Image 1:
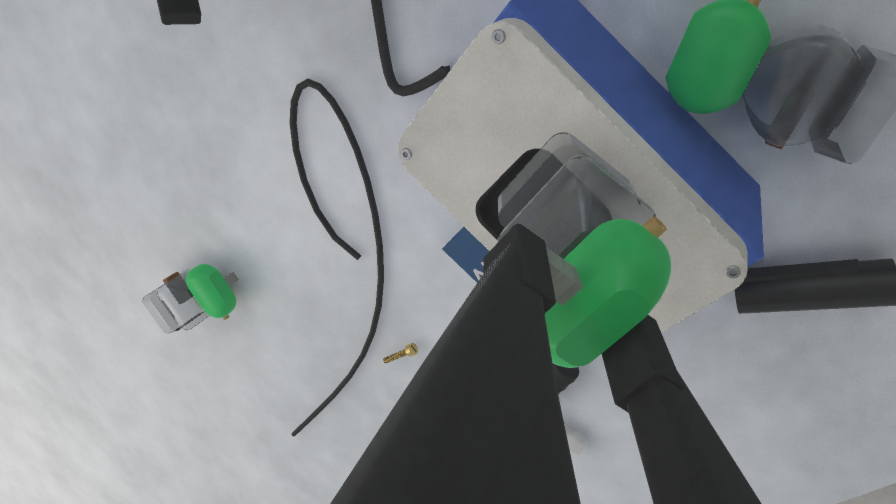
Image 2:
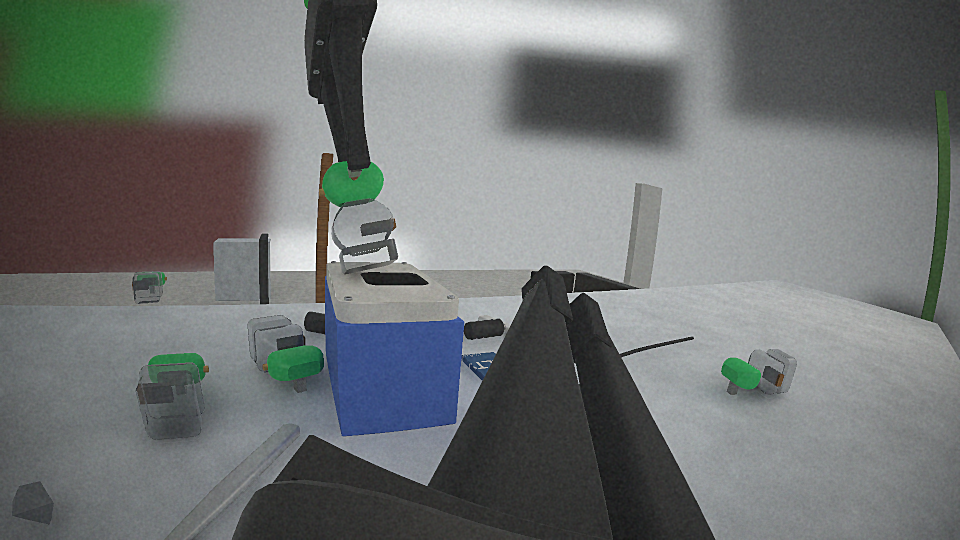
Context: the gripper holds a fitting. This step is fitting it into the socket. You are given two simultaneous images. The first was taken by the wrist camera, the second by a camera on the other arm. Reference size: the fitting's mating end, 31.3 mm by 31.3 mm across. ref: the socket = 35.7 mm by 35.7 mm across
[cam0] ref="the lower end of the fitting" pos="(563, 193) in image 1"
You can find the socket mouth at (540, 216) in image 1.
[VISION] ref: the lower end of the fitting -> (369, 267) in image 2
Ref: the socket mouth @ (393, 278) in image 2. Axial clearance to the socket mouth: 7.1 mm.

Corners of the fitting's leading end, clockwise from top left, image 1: (560, 127), (634, 186), (566, 252), (495, 201)
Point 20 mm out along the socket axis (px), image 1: (521, 243)
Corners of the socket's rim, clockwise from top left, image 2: (360, 272), (413, 272), (430, 284), (369, 285)
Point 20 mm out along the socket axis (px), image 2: (395, 245)
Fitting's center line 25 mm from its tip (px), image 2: (361, 226)
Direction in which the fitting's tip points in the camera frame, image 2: [0.23, 0.97, -0.01]
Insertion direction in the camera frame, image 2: [-0.09, 0.98, 0.18]
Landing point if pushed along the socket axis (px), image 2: (369, 278)
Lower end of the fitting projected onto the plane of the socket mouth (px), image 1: (569, 185)
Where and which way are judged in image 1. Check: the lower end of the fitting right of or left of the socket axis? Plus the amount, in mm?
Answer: 8.4 mm right
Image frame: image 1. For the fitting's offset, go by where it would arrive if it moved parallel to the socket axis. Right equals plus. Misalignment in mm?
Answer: 8.4 mm
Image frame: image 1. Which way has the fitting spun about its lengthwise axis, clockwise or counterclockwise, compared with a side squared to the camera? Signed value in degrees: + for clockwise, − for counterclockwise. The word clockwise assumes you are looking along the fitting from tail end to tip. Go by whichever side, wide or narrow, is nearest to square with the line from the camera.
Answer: -33.6
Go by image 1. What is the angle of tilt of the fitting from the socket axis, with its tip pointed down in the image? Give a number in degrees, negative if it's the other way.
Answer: -1.3
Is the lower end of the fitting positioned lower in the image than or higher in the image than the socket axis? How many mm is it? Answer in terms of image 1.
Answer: 12.7 mm higher
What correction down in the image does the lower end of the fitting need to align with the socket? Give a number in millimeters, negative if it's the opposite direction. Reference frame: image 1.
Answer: 12.7
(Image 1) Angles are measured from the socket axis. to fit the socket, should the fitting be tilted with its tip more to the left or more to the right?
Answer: right
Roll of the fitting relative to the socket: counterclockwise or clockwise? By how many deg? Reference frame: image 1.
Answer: 1.3° counterclockwise
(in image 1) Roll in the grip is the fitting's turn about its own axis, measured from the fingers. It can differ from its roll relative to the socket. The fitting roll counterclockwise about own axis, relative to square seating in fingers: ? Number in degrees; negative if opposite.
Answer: 0.0
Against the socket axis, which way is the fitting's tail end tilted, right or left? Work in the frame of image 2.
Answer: Left
